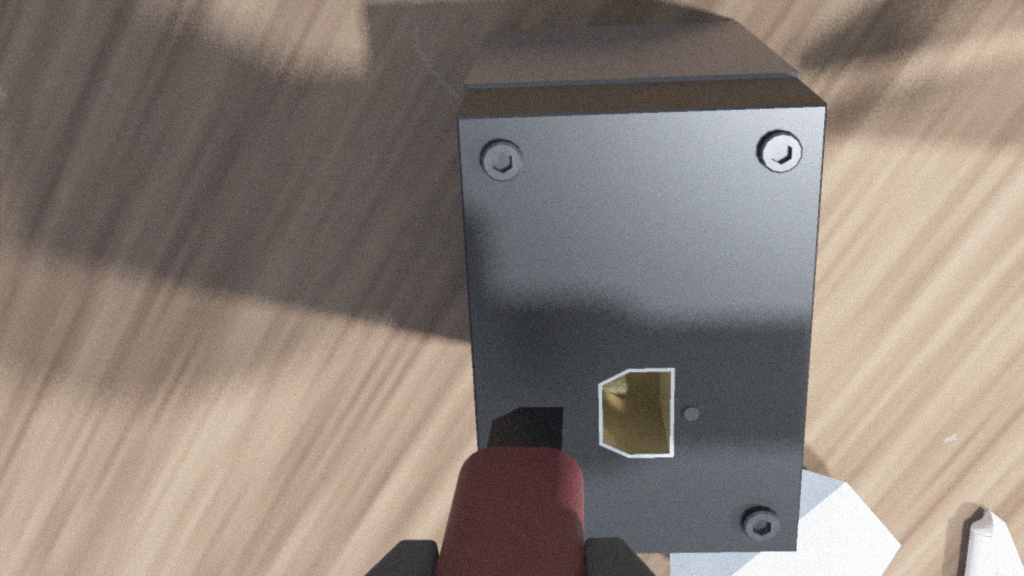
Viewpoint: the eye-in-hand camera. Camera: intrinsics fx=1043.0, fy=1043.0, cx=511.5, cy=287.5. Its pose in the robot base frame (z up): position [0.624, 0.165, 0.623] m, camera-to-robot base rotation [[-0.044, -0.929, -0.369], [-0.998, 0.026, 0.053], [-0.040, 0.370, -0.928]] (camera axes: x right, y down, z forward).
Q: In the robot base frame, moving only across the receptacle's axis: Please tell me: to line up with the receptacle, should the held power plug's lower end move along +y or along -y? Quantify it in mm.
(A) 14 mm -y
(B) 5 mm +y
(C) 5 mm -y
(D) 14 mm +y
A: A
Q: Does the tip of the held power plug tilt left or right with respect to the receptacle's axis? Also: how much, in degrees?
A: right, 1°
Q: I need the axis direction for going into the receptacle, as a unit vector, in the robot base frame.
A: [0.00, 0.00, -1.00]
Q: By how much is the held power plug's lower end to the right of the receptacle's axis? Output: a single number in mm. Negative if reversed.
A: -14
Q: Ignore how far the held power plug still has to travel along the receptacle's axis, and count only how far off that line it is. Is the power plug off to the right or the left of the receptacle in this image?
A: The left
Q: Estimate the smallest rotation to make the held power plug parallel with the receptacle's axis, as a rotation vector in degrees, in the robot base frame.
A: [1, -6, 0]
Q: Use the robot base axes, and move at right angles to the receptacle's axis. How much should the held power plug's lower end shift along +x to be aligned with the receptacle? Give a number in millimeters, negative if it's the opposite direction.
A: -3
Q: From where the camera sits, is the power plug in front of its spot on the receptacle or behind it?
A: in front
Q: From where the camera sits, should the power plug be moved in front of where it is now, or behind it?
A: behind
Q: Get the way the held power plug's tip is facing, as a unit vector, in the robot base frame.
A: [-0.10, -0.02, -0.99]
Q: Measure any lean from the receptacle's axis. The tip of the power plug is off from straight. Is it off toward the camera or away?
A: away
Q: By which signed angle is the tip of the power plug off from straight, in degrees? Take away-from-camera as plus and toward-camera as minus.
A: +6°
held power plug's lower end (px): (528, 452)
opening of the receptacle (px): (636, 413)
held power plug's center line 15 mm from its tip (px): (522, 510)
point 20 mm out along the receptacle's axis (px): (648, 495)
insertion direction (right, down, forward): [0.04, -0.37, 0.93]
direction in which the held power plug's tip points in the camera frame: [0.06, -0.28, 0.96]
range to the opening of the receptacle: 14.4 cm
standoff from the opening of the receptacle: 14 mm
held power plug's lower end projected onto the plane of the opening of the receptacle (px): (531, 398)
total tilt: 6°
